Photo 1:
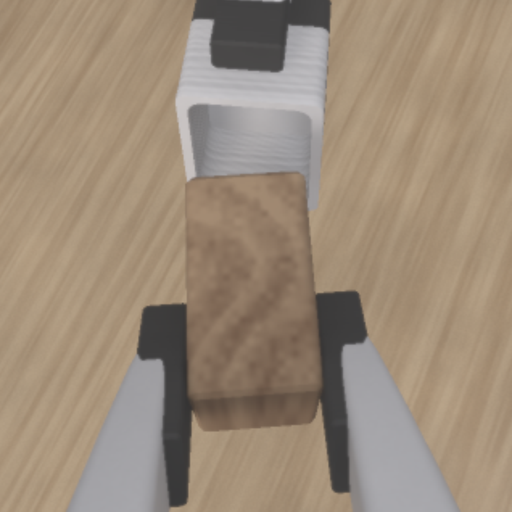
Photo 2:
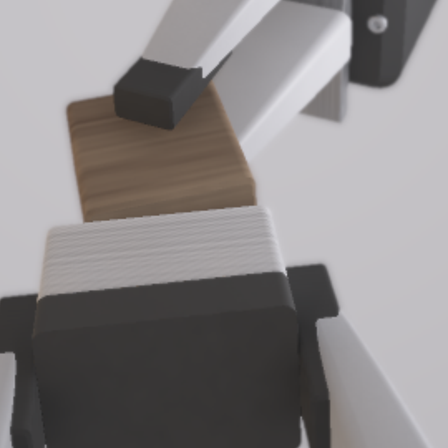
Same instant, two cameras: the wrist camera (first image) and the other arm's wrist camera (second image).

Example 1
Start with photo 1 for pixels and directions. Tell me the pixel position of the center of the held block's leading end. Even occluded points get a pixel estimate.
[246, 205]
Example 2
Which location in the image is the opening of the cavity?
[251, 157]
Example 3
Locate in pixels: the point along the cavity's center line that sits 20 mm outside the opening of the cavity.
[237, 263]
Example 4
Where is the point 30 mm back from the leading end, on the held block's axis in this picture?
[256, 397]
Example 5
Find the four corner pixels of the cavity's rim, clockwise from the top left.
[185, 102], [312, 111], [308, 205], [198, 197]
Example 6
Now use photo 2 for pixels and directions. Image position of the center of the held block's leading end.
[175, 238]
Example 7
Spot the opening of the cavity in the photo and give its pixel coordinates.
[164, 282]
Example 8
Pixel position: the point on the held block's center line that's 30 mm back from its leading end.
[144, 132]
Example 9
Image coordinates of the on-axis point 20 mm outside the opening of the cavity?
[160, 211]
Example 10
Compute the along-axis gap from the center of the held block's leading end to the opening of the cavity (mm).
10.8 mm
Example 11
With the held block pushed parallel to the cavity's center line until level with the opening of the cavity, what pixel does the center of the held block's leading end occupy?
[179, 278]
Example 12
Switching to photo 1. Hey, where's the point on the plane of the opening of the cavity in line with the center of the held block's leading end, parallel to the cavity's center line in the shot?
[253, 150]
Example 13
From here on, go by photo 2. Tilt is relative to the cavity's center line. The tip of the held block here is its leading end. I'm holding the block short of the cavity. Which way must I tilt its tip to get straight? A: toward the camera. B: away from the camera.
A
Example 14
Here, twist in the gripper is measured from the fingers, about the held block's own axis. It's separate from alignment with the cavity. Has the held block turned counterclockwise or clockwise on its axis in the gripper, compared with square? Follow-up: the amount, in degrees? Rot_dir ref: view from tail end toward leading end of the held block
Clockwise, 1 degree
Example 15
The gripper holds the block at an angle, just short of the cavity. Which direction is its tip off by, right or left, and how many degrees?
Right, 8 degrees
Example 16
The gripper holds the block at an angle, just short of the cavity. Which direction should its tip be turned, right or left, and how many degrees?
Left, 8 degrees
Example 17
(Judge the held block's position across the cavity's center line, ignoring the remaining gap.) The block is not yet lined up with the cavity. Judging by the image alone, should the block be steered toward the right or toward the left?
Toward the left
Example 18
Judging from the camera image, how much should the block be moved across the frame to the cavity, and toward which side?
2.3 mm toward the left
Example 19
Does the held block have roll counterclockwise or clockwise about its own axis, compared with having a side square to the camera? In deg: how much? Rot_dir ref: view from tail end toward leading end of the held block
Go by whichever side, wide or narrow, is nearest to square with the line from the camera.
Counterclockwise, 8 degrees
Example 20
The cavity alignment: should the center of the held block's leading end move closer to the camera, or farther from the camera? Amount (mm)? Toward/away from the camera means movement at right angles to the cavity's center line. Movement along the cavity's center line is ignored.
Farther, 0.5 mm
